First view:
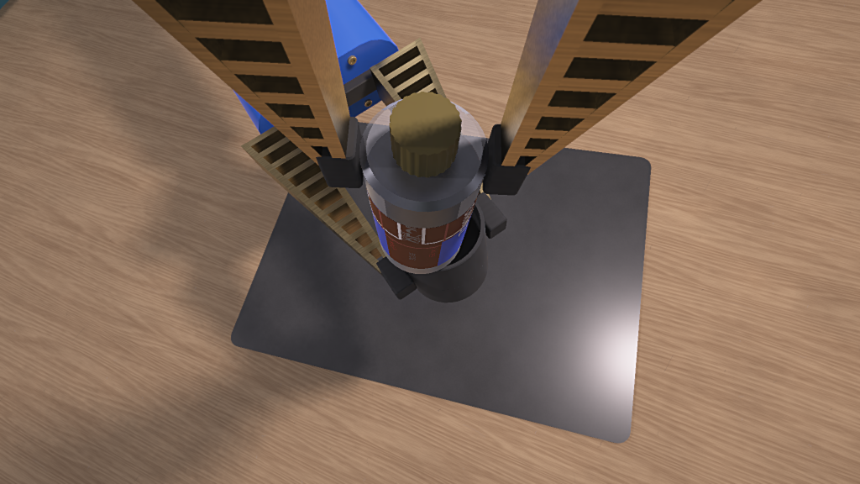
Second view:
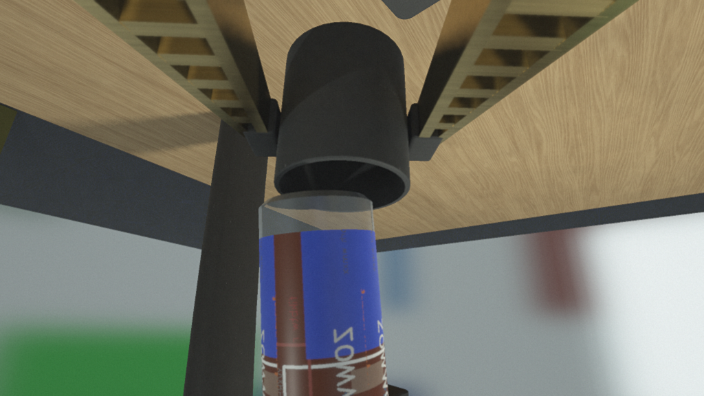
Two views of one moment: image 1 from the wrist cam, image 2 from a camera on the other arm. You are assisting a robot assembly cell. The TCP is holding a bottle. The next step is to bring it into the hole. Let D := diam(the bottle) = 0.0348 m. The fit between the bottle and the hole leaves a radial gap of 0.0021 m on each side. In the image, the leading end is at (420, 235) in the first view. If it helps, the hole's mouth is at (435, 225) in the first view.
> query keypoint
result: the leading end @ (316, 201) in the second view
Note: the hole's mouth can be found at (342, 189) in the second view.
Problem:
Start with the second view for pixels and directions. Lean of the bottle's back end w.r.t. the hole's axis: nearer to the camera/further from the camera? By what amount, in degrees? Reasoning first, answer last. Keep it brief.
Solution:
If it were straight, the bottle would be seen about 68° from end-on
It's seen about 79° from end-on
Its back end leans 79 - 68 = 11° further from the camera, so its leading end points nearer to the camera
So: 11° further
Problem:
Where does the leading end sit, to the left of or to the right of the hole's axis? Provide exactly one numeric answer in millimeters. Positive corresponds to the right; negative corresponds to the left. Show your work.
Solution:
Leading end at (316, 201), hole at (342, 189)
Gap along the axis ≈ 3.4 mm
Pushed straight in, it lands at (316, 190)
Its miss has a component of 25.6 px to the left
Scale that way ≈ 3.19 px/mm
Offset = 25.6 / 3.19 = 8.0 mm
So: -8.0
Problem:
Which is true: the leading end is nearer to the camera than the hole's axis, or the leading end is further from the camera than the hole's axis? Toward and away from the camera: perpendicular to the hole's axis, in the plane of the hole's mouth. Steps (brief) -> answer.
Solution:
The second view: leading end at (316, 201), hole at (342, 189)
The first view: leading end at (420, 235), hole at (435, 225)
Let g be the gap along the axis, d the offset away from the second view's camera, and s the offset to the right in the second view
s ≈ -8.0 mm
In the second view it looks 3.7 mm out along the axis: 0.92 g + 0.4 d + 0.02 s = 3.7
In the first view it looks -1.9 mm out along the axis: 0.45 g - 0.86 d + 0.24 s = -1.9
Solving: g = 3.4 mm, d = 1.8 mm
So: further
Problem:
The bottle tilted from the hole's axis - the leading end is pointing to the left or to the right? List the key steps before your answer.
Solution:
Leading end at (316, 201)
50 mm back along its center line: (325, 372)
If it were straight, that would be at (306, 379)
The difference has a component of 18.1 px to the right
At about 3.68 px/mm, that's 18.1 / 3.68 = 4.9 mm
Its back end leans asin(4.9 / 50) = 6° that way, so its leading end points to the left
So: left
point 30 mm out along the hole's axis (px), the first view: (424, 190)
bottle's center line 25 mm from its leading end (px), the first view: (421, 213)
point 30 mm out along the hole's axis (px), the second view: (339, 287)
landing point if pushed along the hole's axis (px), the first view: (422, 238)
